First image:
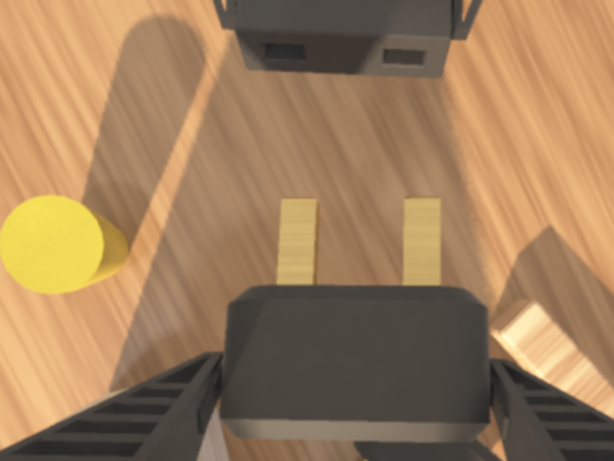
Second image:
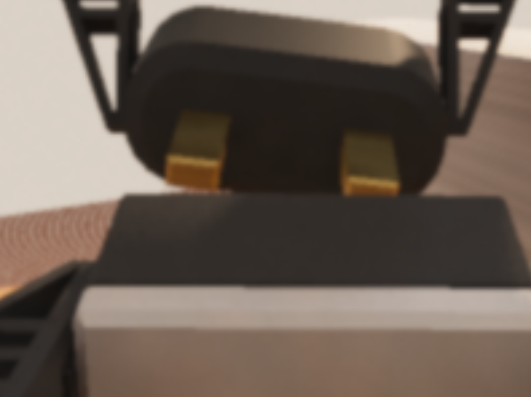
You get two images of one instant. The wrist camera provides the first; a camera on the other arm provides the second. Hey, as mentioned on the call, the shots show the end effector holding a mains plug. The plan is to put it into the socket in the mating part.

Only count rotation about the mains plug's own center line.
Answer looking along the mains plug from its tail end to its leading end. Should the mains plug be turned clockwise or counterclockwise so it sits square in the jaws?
clockwise
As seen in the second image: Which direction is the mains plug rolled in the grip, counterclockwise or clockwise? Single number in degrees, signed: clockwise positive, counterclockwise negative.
7
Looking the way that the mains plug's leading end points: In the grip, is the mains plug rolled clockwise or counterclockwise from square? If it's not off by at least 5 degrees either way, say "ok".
counterclockwise
